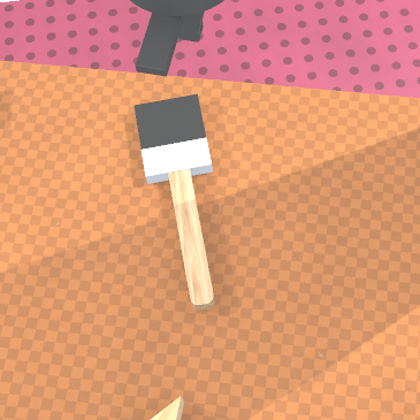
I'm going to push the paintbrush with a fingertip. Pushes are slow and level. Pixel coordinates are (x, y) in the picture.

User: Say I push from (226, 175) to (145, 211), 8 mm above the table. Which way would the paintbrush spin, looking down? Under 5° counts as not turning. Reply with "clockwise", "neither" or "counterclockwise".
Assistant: clockwise

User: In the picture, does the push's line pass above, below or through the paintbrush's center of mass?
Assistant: Below it

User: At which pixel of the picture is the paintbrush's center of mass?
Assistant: (179, 174)

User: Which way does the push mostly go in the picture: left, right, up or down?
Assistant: left
